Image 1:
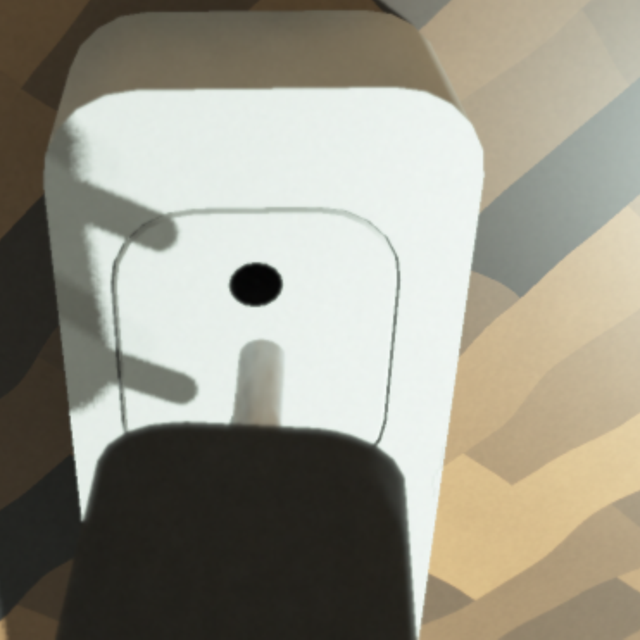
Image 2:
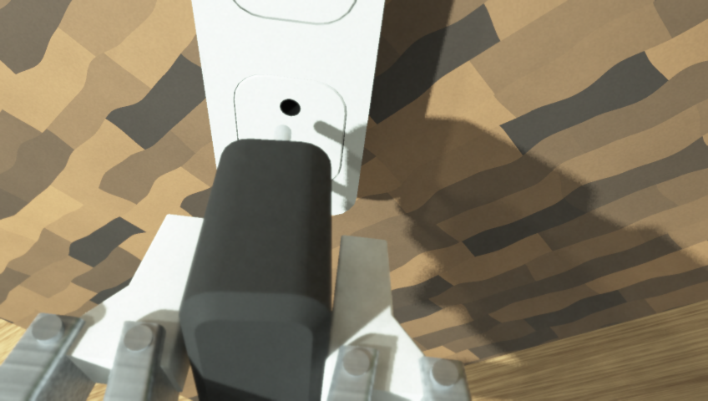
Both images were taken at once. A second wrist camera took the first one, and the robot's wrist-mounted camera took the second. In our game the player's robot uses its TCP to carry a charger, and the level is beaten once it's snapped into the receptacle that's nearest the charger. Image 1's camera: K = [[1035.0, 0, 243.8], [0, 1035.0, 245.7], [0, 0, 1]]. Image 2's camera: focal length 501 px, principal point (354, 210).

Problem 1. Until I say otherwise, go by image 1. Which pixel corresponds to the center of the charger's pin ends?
(261, 422)

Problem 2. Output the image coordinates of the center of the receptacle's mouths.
(255, 357)

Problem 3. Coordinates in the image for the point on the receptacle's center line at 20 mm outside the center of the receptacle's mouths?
(264, 491)

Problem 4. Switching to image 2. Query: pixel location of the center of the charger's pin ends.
(283, 160)

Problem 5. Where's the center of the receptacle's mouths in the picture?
(290, 135)

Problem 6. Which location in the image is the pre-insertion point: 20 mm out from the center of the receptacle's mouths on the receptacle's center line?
(277, 186)

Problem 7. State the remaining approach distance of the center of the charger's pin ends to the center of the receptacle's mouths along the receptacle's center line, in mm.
10.5 mm

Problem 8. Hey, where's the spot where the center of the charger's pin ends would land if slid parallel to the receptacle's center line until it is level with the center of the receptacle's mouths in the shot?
(289, 135)

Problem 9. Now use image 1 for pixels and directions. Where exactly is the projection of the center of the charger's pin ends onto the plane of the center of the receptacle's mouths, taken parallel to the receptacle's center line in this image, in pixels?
(257, 357)

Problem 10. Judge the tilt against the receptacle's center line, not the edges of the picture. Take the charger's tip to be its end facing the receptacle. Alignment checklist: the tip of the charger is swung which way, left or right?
right

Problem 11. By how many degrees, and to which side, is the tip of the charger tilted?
6° to the right

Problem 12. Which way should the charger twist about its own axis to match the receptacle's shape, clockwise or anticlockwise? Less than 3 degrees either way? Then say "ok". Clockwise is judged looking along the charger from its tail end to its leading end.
ok

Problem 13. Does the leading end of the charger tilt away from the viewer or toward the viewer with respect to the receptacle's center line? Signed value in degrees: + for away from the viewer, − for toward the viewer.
-5

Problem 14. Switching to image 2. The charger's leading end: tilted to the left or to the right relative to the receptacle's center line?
left

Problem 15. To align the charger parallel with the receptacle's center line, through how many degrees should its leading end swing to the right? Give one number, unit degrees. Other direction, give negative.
5
